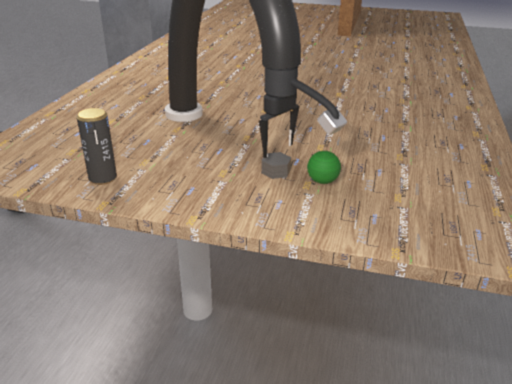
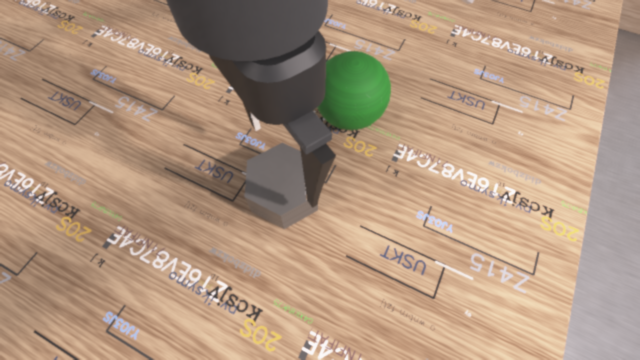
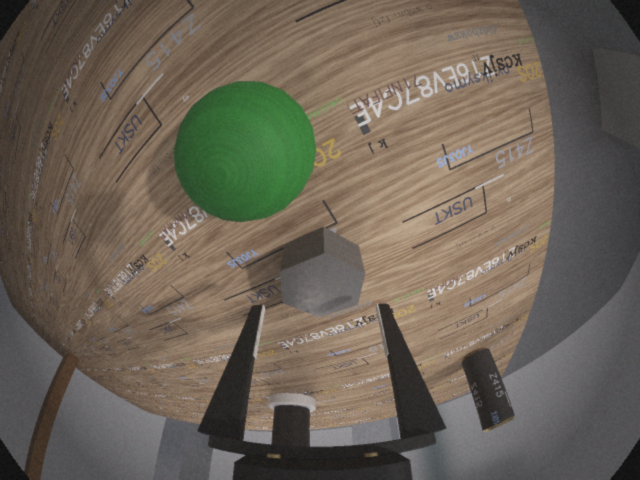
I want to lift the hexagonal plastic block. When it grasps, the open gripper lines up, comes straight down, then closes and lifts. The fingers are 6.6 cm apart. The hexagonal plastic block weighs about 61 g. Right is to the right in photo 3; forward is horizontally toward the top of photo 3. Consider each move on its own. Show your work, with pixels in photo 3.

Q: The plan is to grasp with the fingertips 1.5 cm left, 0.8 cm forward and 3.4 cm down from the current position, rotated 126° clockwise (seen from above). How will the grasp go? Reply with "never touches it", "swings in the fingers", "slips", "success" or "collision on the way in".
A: Open fingertips: (274, 286) and (326, 224)
Their height above the table: 1.2 cm
Way in: clear.
The fingers overlap it by 1.7 cm from their tips.
They meet a corner or a slope.
That's too steep for friction to hold.
Answer: slips

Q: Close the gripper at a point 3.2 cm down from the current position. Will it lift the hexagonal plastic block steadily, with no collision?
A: Open fingertips: (272, 270) and (367, 269)
Their height above the table: 1.4 cm
Way in: clear.
The fingers overlap it by 1.5 cm from their tips.
Width at the pads: 5.1 cm
Once gripped, the pads press on it head-on.
Weight: about 61 g
Center of mass: (321, 274), 0.3 cm horizontally from the middle of where it's gripped
The pads can hold that.
Answer: Yes
